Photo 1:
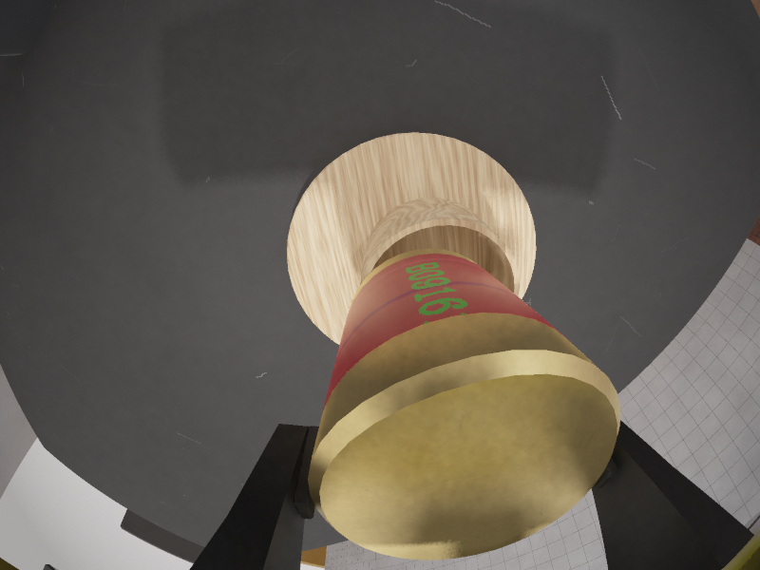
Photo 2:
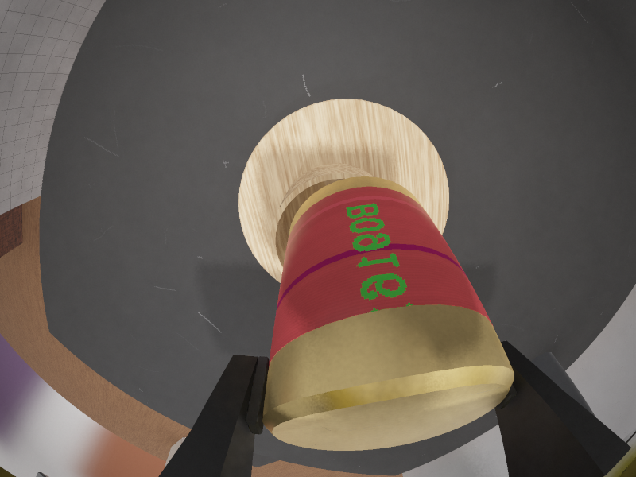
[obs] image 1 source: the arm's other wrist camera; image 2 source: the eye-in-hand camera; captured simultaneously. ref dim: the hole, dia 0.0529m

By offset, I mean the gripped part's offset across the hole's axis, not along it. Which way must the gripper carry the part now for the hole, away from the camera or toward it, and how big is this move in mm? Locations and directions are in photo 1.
Toward the camera, 3 mm.
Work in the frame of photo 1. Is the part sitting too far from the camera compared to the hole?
Yes
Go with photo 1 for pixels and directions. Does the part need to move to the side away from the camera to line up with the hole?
No
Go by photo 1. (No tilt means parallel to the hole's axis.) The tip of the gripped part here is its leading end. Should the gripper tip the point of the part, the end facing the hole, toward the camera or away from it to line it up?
Toward the camera
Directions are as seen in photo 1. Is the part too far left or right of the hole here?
left
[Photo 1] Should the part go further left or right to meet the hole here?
right
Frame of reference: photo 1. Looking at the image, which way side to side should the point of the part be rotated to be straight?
Right
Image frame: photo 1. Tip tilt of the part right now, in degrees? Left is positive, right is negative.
+4°
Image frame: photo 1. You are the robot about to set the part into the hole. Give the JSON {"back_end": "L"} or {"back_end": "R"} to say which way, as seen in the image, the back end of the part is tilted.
{"back_end": "R"}
